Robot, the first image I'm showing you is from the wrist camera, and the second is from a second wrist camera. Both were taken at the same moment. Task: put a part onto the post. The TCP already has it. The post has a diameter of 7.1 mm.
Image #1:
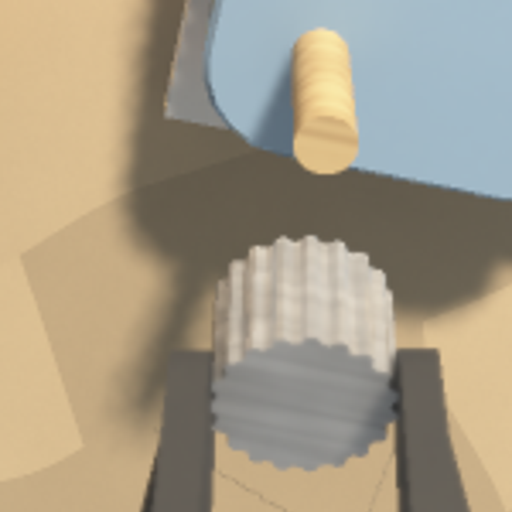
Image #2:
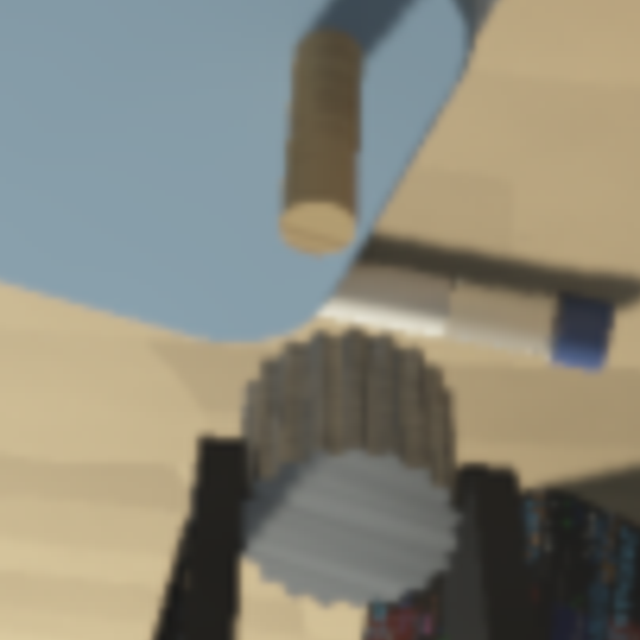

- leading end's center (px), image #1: [303, 304]
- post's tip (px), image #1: [326, 145]
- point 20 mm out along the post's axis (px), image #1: [332, 236]
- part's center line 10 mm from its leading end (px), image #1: [303, 376]
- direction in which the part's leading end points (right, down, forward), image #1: [0.01, -0.62, 0.79]
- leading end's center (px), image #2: [347, 408]
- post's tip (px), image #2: [317, 228]
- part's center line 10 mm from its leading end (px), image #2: [348, 494]
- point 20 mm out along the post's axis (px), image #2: [307, 396]
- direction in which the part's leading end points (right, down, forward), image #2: [0.01, -0.62, 0.79]
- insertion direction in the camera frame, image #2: [0.05, -0.74, 0.68]
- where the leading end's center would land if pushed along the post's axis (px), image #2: [357, 196]
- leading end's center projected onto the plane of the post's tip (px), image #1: [299, 185]
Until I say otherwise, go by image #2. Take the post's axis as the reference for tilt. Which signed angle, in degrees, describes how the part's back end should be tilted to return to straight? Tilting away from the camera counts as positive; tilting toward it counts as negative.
+9°
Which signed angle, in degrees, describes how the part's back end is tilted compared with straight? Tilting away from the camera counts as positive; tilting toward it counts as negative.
-9°
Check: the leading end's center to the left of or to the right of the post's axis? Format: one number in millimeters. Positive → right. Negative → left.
3
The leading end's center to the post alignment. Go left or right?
left
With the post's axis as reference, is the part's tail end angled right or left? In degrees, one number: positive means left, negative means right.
-2
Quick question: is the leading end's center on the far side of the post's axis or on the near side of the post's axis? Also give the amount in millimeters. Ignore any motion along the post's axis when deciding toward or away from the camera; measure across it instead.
5 mm to the near side
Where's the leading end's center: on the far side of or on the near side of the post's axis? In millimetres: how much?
5 mm to the near side
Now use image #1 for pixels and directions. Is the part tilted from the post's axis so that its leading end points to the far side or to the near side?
near side
